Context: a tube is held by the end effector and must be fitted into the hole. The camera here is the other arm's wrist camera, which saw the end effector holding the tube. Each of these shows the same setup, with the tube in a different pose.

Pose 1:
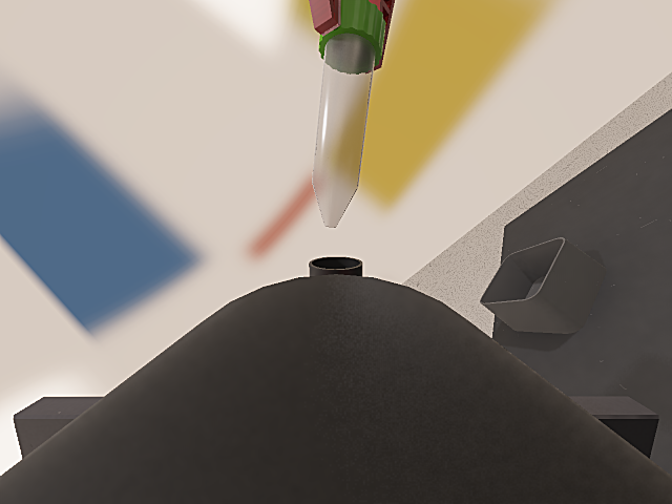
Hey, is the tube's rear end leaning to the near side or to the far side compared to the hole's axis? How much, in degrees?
3 degrees to the far side

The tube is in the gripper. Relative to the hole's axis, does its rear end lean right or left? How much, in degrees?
7 degrees right
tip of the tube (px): [330, 226]
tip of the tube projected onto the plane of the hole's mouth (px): [330, 264]

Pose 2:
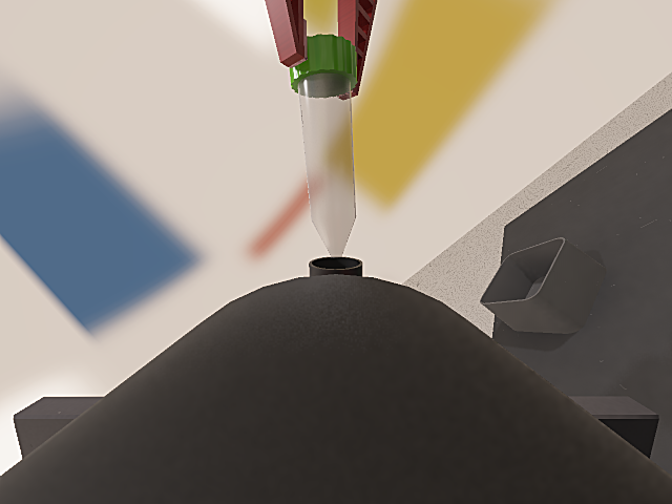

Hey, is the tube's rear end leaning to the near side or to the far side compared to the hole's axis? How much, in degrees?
5 degrees to the near side

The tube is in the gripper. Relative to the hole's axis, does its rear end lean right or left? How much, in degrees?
4 degrees left
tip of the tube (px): [336, 256]
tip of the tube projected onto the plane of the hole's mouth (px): [336, 262]

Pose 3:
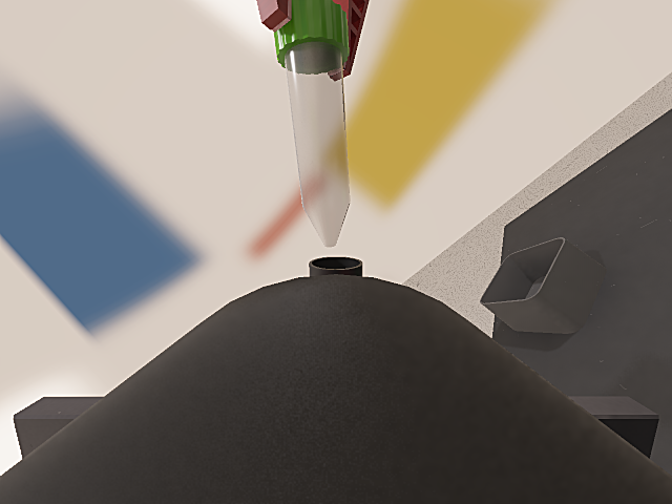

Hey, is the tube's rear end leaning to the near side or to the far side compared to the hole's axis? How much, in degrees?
7 degrees to the near side

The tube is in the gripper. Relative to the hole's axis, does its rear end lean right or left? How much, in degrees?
4 degrees left
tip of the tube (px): [330, 245]
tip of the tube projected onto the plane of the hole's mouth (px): [330, 264]

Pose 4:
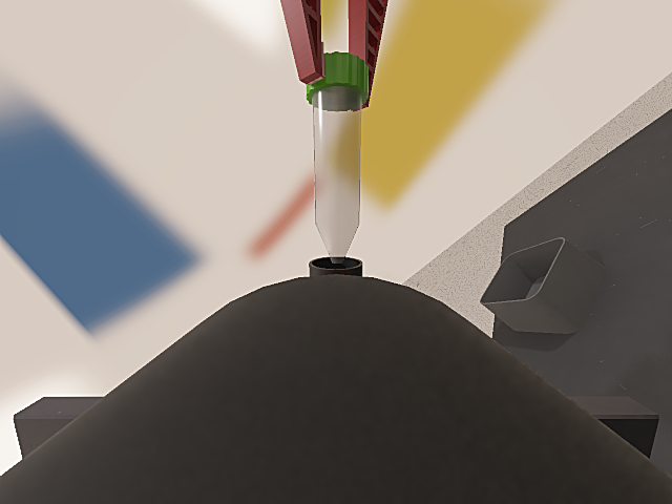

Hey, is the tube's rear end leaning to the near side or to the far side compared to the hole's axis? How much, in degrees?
0 degrees

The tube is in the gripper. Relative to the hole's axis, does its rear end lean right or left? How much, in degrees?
0 degrees
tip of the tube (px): [337, 262]
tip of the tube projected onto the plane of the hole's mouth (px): [337, 262]
